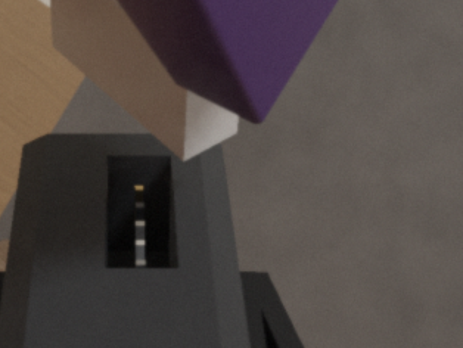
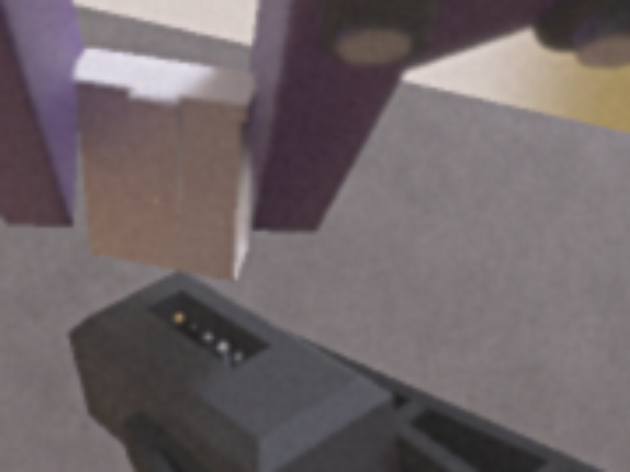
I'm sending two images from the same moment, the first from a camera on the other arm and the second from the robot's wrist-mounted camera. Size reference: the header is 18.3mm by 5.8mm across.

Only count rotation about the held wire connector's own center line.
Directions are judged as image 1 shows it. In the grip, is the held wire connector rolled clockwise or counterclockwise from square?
Clockwise
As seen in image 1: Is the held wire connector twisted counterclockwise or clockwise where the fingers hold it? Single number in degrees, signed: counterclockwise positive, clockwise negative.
-15
